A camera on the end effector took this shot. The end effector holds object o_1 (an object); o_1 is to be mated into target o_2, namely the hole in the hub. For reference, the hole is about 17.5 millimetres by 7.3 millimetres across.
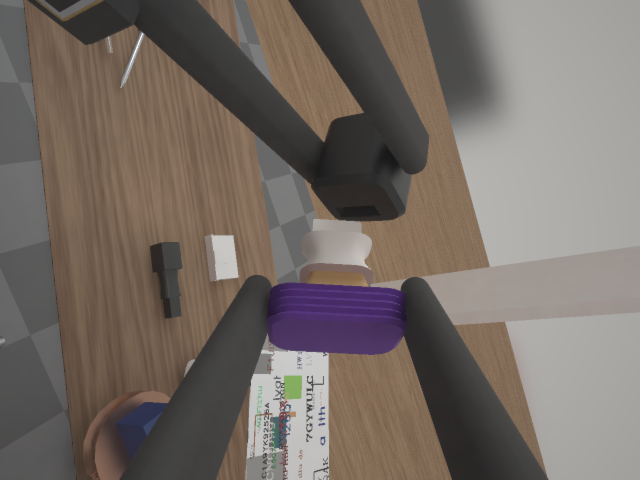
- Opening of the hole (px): x=357, y=212
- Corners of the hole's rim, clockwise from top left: x=334, y=208, x=373, y=205, x=380, y=215, x=341, y=217
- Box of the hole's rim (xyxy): [334, 205, 380, 217]
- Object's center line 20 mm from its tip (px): x=335, y=273
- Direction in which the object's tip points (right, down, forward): [0.03, -0.83, 0.55]
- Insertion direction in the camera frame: [0.24, -0.87, 0.43]
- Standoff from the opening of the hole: 13.9 mm
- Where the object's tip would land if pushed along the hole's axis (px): x=344, y=194
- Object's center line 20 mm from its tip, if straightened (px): x=323, y=274
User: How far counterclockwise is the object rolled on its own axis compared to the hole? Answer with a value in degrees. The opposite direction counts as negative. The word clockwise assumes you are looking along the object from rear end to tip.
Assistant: -31
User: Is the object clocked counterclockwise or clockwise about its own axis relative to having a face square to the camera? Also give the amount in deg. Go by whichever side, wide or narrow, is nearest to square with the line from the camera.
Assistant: 5° clockwise
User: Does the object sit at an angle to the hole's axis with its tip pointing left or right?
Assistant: Left
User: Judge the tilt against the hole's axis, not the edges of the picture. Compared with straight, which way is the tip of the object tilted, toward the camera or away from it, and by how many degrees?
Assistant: Away from the camera, 8°
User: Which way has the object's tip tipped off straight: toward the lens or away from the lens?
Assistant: Away from the lens, by 8°.
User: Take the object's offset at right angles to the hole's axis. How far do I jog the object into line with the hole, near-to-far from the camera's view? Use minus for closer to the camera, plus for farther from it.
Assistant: +10.3 mm
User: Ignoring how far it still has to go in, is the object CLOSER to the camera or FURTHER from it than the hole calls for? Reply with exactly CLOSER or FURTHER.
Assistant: CLOSER
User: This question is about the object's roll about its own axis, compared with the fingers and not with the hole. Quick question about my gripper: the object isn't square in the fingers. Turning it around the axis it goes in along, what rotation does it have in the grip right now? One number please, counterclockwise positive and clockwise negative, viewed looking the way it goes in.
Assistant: -5°
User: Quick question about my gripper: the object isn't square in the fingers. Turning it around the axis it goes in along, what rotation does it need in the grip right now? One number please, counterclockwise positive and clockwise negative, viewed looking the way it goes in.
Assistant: 5°
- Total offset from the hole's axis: 12.1 mm
